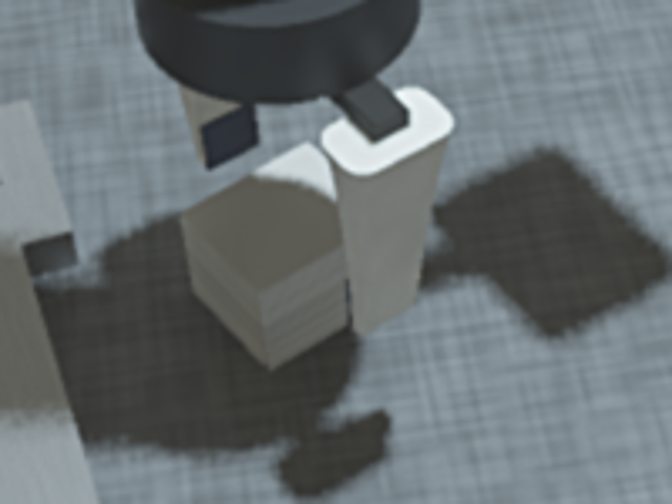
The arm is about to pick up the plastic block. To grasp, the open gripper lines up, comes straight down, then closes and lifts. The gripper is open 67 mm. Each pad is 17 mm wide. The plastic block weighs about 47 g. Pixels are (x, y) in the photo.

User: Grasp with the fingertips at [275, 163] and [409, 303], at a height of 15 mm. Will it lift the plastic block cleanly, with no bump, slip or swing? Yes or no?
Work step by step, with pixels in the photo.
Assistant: Way in: clear.
The fingers overlap it by 18 mm from their tips.
Width at the pads: 37 mm
Once gripped, the pads press on it head-on.
Weight: about 47 g
Center of mass: [288, 255], 18 mm horizontally from the middle of where it's gripped
The pads can hold that.
Answer: Yes
